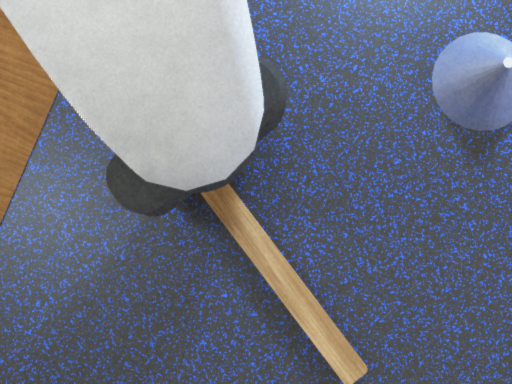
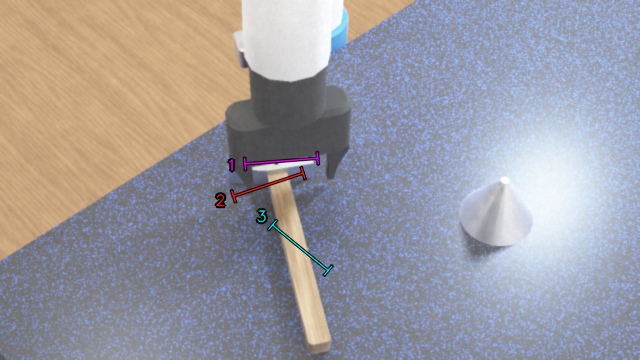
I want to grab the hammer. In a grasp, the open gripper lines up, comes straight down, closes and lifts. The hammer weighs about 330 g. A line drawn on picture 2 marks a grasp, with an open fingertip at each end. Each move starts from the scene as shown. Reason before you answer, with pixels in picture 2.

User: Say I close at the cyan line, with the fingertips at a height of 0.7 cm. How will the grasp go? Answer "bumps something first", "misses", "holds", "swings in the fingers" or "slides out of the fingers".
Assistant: Open fingertips: (272, 225) and (328, 270)
Way in: clear.
The fingers overlap it by 1.0 cm from their tips.
Width at the pads: 5.5 cm
Once gripped, the pads press on it about 25° from head-on.
Weight: about 330 g
Center of mass: (280, 178), 8.1 cm horizontally from the middle of where it's gripped
That's more twist than the pads can resist.
Answer: swings in the fingers

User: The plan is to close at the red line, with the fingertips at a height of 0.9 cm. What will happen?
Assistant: Open fingertips: (233, 196) and (303, 173)
Way in: a finger hits the hammer at (303, 164).
Answer: A finger hits the hammer on the way in.
